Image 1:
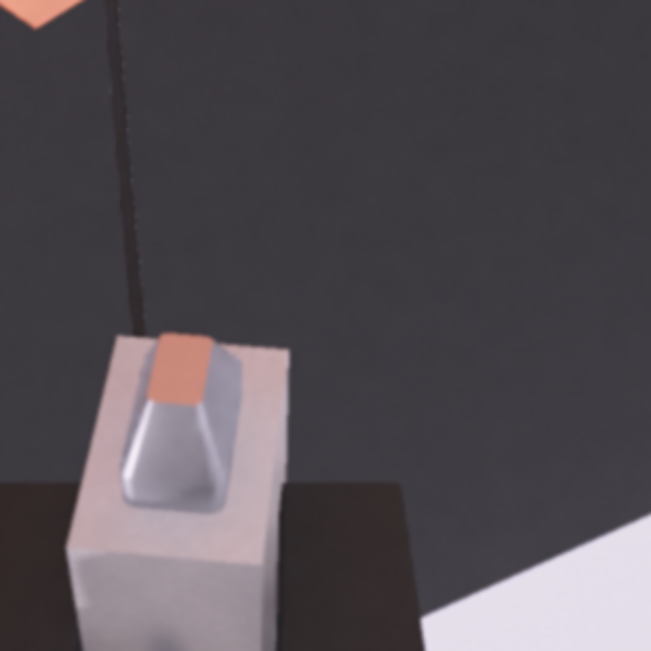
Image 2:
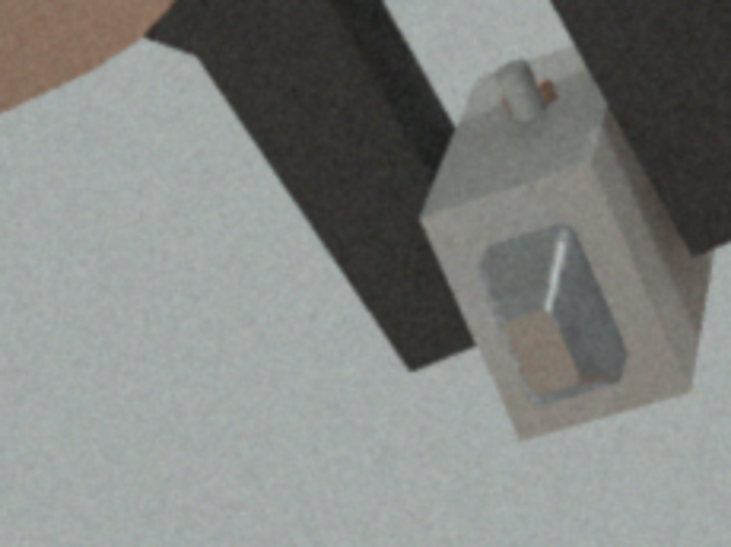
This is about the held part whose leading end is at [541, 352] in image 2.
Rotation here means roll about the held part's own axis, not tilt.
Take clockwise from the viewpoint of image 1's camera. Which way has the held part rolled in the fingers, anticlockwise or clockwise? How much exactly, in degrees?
5° clockwise
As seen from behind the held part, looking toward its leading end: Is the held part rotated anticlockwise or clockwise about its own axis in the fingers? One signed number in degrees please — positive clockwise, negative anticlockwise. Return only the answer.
-5
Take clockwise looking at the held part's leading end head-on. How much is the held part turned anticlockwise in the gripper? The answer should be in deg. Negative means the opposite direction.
-5
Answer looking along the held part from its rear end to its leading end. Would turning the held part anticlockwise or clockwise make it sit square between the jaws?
Clockwise
